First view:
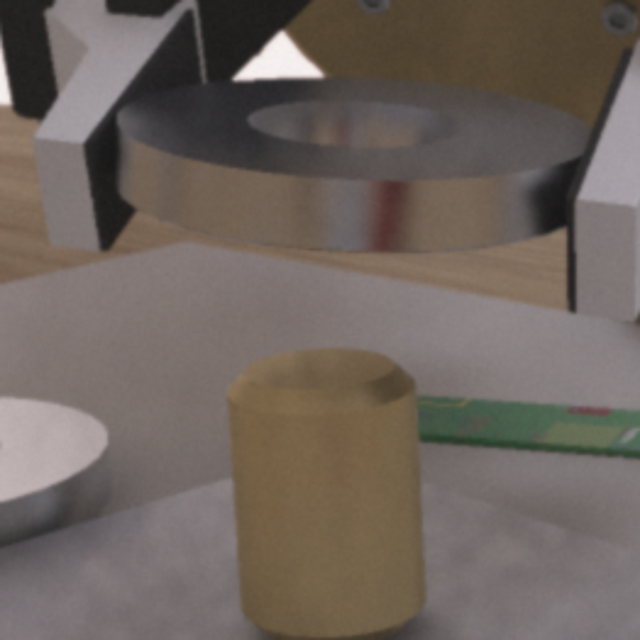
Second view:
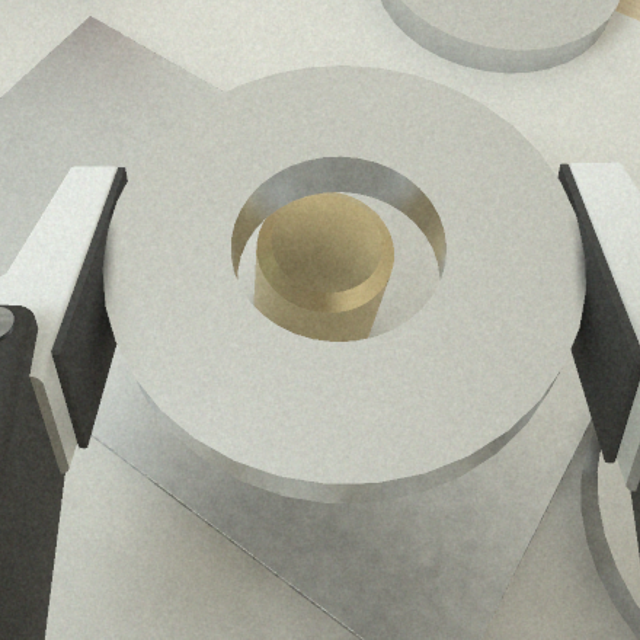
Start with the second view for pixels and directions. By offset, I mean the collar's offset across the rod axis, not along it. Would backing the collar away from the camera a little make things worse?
No
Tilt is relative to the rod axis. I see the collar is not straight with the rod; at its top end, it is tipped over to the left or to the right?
It is tipped to the left.
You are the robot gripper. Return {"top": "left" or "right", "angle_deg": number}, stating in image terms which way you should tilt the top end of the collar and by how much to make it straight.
{"top": "right", "angle_deg": 6}
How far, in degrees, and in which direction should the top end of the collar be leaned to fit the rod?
6° to the right
